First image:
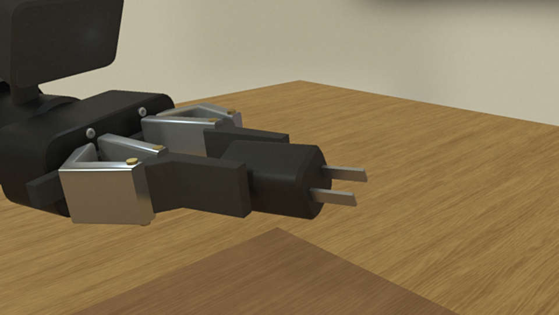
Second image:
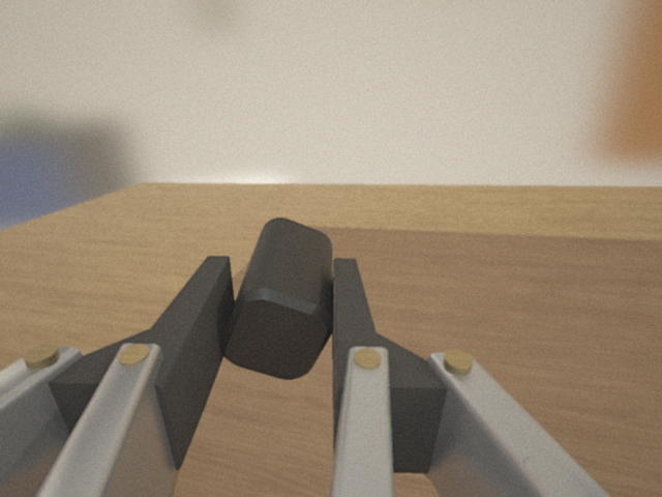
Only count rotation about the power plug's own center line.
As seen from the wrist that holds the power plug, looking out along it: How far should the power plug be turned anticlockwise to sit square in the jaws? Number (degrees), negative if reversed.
+23
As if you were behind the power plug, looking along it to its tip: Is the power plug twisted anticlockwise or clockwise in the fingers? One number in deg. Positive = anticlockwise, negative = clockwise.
-23
